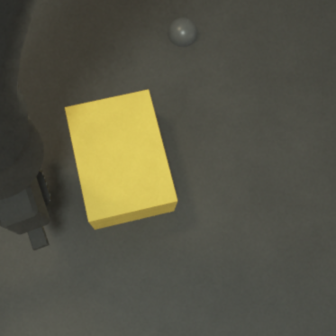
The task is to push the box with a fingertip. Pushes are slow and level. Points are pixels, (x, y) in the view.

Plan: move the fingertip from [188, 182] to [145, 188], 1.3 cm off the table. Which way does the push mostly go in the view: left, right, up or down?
left

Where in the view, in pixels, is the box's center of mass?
[121, 160]

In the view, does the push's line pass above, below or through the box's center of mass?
Below it

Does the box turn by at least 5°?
Yes
